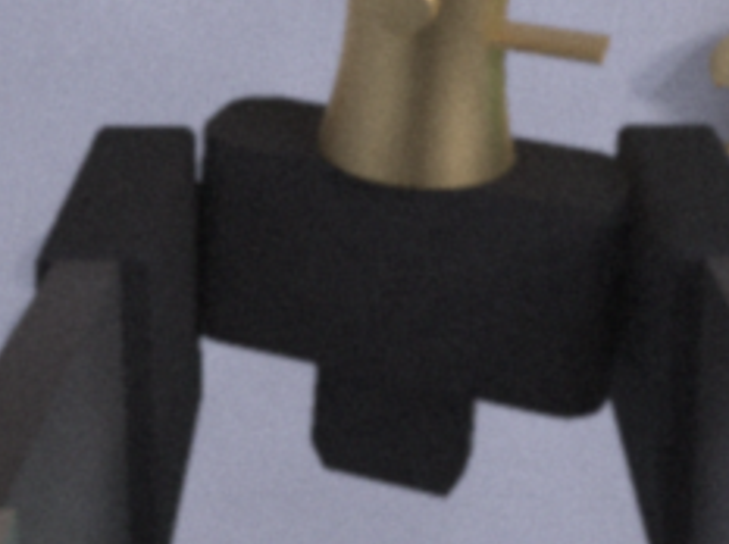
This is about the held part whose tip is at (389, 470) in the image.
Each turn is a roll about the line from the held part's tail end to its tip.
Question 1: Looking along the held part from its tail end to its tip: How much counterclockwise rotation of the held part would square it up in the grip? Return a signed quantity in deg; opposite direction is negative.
16
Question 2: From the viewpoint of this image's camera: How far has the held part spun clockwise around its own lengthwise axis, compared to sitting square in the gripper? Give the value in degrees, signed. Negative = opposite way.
16
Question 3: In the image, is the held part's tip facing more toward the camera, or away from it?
Away
